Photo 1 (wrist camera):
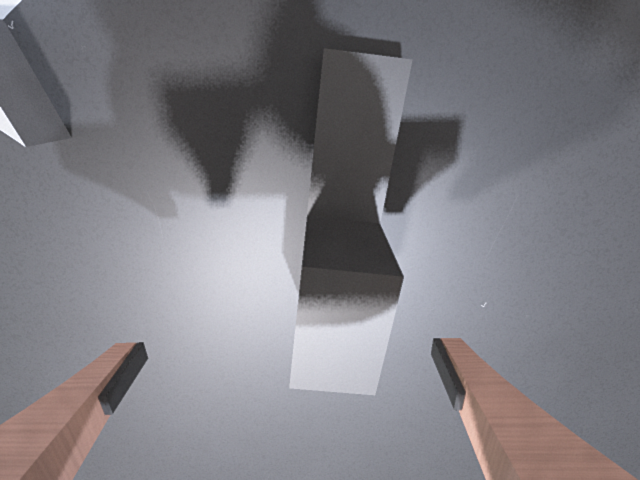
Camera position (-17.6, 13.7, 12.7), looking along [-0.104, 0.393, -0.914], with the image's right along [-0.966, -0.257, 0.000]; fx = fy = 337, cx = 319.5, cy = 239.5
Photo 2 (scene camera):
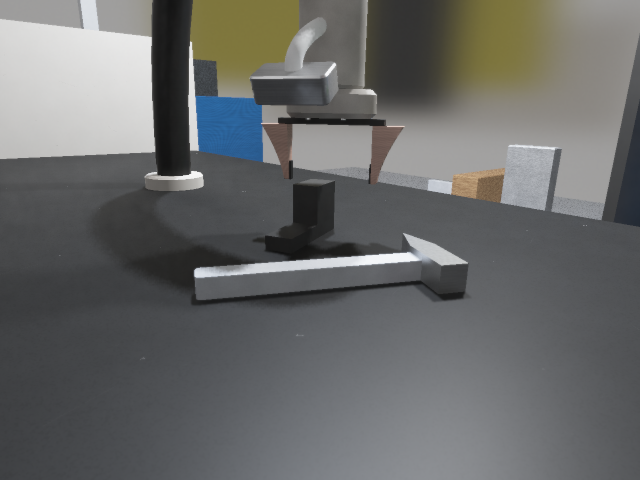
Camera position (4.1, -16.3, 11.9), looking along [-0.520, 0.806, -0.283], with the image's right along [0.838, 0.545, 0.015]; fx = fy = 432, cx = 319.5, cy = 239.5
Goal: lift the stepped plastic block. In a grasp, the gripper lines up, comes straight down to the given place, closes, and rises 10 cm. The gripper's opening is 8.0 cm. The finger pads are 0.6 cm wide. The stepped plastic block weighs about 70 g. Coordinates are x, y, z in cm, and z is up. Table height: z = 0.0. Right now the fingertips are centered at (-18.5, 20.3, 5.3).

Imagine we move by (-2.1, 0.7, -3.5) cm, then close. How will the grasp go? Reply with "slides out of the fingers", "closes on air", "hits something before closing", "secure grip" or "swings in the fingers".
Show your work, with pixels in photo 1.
Open fingertips: (242, 311) and (447, 308)
Their height above the table: 1.8 cm
Way in: clear.
The fingers overlap it by 3.3 cm from their tips.
Width at the pads: 2.6 cm
Once gripped, the pads press on it about 5° from head-on.
Weight: about 70 g
Center of mass: (341, 253), 2.6 cm horizontally from the middle of where it's gripped
The pads can hold that.
Answer: secure grip
